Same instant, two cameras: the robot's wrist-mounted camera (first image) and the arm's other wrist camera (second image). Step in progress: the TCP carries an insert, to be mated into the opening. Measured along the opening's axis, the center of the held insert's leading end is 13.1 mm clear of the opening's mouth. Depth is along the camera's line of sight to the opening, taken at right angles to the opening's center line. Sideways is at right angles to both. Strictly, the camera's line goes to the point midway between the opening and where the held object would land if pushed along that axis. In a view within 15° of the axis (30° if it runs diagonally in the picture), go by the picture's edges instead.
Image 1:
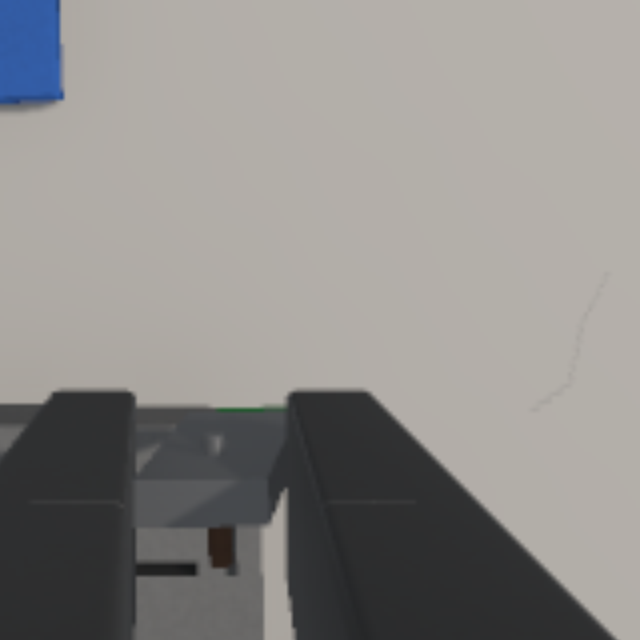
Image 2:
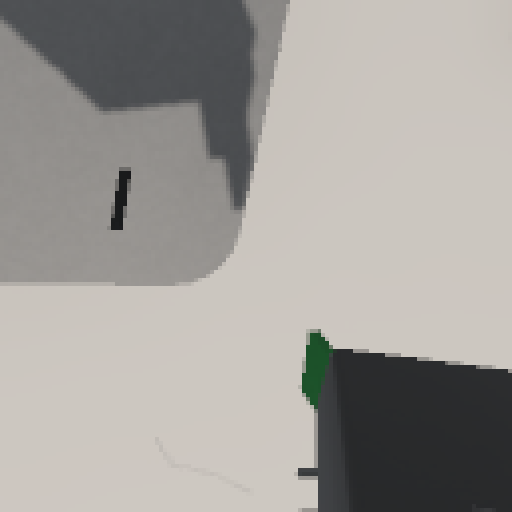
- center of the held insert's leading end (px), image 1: [255, 412]
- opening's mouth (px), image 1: [163, 569]
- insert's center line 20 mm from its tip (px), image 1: [222, 465]
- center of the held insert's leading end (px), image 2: [309, 359]
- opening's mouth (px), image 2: [120, 199]
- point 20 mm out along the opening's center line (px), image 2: [176, 324]
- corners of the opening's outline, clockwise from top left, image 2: [119, 168], [132, 168], [121, 230], [109, 230]
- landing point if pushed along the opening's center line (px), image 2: [265, 279]
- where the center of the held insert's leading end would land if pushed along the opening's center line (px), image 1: [252, 385]

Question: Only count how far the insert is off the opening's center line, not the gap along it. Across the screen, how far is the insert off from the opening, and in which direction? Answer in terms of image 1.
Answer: 7.9 mm to the right

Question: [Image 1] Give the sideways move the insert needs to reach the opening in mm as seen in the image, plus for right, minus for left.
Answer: -7.9 mm

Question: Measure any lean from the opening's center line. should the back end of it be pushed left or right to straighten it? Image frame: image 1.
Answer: right

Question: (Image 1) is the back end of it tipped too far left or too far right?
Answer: left

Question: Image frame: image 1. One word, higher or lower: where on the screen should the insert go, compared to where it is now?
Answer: lower

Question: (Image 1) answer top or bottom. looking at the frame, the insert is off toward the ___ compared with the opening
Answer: top

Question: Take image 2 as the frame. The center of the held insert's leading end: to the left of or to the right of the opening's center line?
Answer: right
